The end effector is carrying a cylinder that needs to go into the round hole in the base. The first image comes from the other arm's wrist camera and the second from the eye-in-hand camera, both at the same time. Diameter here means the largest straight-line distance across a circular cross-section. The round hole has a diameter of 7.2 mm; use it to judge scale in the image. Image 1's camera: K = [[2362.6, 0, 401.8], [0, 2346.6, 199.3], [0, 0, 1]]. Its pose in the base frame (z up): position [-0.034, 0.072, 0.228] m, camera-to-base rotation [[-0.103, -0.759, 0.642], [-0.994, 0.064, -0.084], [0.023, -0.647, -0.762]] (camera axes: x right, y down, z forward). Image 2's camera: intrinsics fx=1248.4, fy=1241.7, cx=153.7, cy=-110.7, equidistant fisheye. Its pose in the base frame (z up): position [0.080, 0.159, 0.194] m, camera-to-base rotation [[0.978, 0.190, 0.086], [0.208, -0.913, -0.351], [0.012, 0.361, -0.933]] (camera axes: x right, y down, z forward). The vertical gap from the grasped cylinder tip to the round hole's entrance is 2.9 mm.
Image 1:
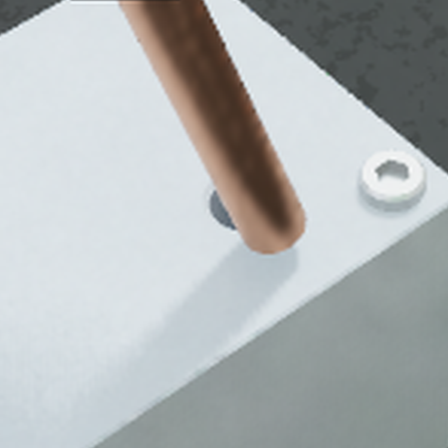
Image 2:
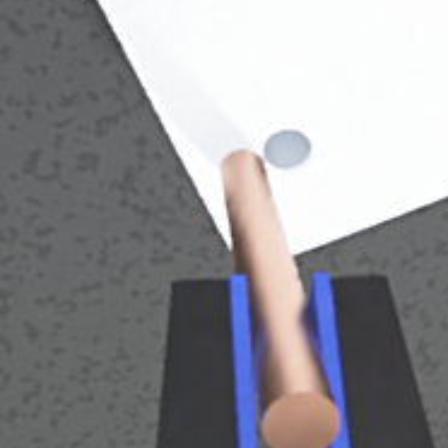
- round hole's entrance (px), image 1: [244, 199]
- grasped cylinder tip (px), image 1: [273, 225]
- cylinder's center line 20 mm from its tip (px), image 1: [213, 105]
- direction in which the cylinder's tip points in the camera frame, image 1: [0.23, 0.56, 0.80]
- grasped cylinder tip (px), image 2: [242, 171]
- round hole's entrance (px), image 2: [287, 151]
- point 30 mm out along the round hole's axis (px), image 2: [312, 284]
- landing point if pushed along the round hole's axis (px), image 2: [241, 160]
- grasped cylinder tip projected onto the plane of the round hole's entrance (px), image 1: [274, 244]
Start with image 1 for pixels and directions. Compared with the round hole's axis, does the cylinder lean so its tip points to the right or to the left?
right
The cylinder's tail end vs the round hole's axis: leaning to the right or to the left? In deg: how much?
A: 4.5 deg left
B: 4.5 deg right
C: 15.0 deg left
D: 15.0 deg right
C
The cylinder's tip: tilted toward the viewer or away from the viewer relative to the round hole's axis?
away
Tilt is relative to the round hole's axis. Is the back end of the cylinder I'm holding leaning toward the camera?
Yes.
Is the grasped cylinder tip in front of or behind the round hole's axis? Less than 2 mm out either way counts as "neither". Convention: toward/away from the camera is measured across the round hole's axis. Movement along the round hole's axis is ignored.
in front
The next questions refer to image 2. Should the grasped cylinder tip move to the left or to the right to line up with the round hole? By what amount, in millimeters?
right, 6.6 mm
